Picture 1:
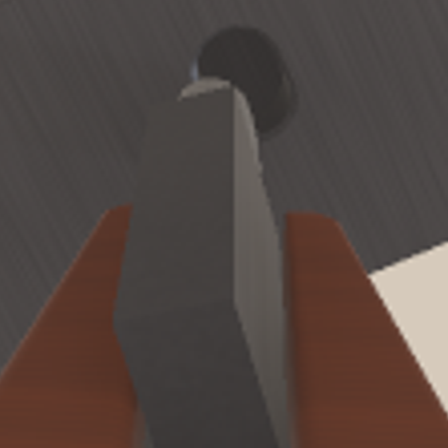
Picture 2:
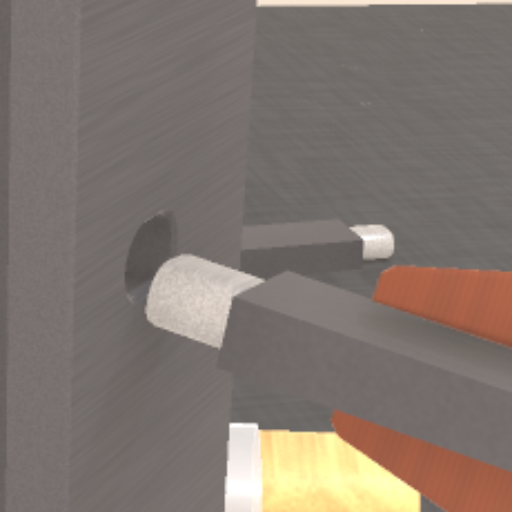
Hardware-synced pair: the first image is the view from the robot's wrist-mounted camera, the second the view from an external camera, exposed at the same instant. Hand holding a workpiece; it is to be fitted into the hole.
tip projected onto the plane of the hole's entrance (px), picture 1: (216, 124)
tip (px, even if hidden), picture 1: (216, 127)
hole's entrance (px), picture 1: (244, 84)
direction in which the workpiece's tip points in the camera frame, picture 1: [0.11, -0.30, 0.95]
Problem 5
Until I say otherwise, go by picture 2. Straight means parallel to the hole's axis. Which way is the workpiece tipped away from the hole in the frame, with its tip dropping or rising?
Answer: rising
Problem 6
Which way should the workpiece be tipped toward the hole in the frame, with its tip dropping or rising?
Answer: dropping
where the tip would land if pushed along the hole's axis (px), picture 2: (160, 286)
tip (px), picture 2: (167, 288)
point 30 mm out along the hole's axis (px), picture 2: (434, 319)
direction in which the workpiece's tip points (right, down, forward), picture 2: [-0.91, -0.33, 0.24]
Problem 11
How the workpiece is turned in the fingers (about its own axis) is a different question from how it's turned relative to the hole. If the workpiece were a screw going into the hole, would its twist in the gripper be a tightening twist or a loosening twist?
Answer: It would be a loosening twist of 17 degrees.
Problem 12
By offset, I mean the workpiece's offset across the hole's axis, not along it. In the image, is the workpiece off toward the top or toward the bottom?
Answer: Bottom
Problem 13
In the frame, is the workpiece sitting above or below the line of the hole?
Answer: Below
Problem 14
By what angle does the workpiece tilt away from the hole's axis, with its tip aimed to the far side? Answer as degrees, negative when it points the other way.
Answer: -3
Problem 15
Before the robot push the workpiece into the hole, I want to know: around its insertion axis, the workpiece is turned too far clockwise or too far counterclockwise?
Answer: Too far clockwise
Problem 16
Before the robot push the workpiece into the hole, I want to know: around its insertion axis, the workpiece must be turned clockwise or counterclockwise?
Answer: Counterclockwise
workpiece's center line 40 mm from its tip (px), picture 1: (206, 386)
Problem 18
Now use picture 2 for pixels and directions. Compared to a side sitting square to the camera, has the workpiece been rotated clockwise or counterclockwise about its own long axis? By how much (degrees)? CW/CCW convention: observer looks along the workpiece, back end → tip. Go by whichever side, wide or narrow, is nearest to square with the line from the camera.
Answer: counterclockwise, 17°
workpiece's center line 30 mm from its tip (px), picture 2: (440, 382)
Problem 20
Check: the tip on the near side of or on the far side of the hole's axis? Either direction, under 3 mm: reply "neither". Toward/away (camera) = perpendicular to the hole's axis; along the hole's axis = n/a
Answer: far side
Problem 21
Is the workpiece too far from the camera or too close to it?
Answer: Too far from the camera, by 3.8 mm.
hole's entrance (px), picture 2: (152, 256)
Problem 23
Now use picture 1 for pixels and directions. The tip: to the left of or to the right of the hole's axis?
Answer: left
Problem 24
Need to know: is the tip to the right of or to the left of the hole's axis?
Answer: left
